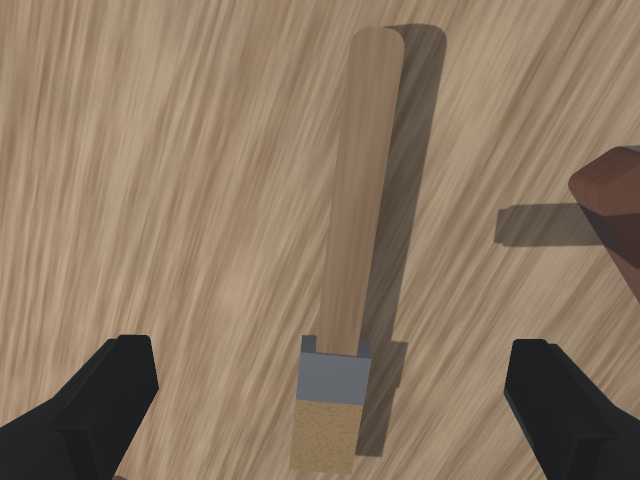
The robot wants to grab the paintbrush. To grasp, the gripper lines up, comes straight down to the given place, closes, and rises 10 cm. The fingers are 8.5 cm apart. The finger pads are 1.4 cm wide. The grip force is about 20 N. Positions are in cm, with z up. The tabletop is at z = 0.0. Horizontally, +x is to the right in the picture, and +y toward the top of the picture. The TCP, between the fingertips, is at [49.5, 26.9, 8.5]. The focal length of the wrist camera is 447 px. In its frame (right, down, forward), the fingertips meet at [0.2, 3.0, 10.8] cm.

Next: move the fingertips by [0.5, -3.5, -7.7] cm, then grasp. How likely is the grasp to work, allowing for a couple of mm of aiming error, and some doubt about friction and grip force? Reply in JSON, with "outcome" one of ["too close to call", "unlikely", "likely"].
{"outcome": "likely"}

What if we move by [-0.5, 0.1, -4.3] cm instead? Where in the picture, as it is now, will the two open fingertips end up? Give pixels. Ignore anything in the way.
[187, 279] and [445, 281]

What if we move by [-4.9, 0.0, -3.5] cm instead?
[44, 290] and [310, 293]

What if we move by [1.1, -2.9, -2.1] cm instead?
[228, 396] and [503, 400]

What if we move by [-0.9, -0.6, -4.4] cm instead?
[179, 295] and [429, 297]

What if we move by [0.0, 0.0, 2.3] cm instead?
[112, 437] and [551, 445]

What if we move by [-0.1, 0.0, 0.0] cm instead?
[153, 362] and [504, 367]

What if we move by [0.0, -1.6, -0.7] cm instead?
[172, 394] and [488, 399]
